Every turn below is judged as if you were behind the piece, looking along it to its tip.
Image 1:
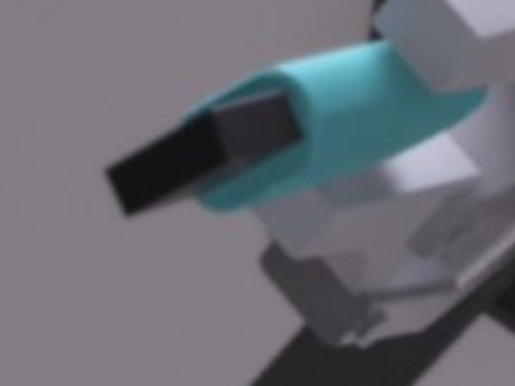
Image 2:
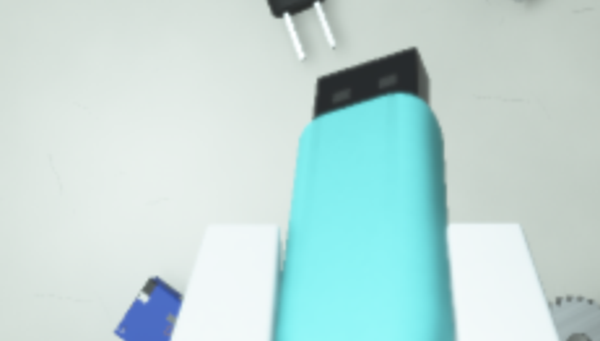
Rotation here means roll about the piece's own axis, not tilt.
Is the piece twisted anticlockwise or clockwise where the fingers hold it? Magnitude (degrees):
20 deg anticlockwise
